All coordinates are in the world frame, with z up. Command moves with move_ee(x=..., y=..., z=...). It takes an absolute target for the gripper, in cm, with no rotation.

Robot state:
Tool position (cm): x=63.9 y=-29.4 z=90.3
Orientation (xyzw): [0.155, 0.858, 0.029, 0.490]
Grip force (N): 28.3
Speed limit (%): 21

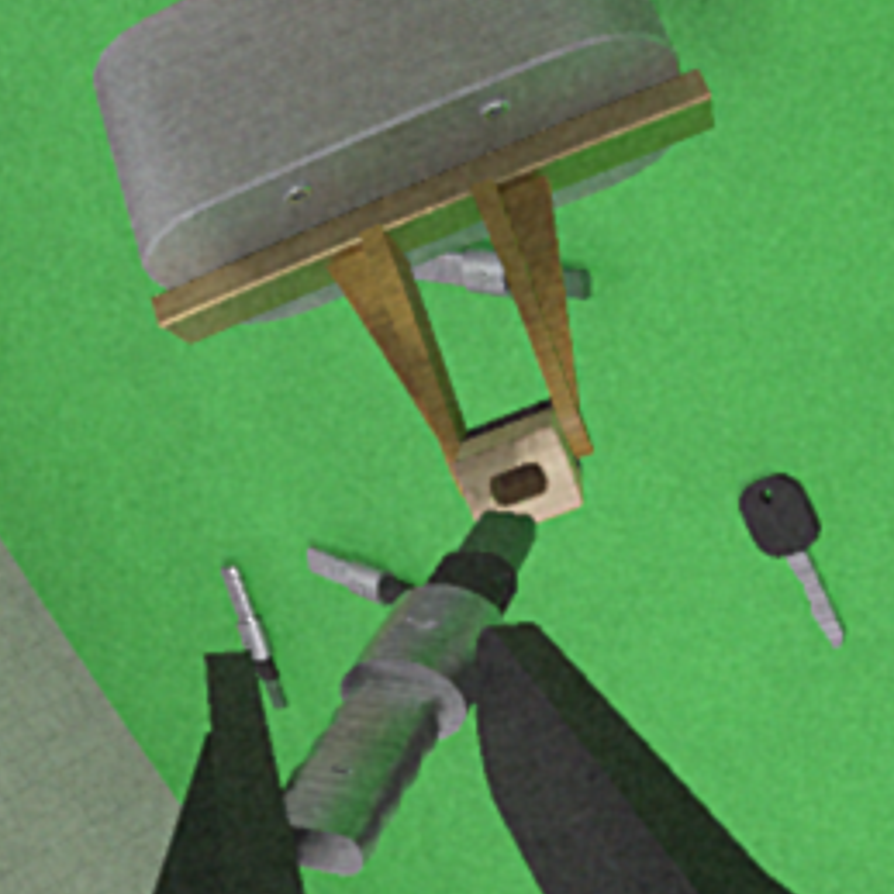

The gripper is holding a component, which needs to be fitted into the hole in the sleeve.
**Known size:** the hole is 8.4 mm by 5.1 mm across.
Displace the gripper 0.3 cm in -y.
move_ee(x=63.9, y=-29.7, z=90.3)
